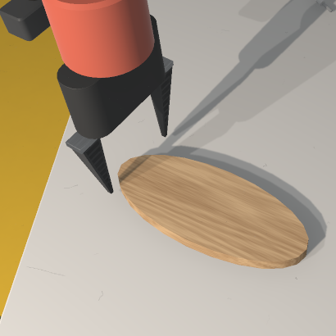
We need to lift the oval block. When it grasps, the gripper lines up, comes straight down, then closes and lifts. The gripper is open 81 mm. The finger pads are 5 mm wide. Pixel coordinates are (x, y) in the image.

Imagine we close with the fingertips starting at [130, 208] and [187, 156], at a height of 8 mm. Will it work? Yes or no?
Yes
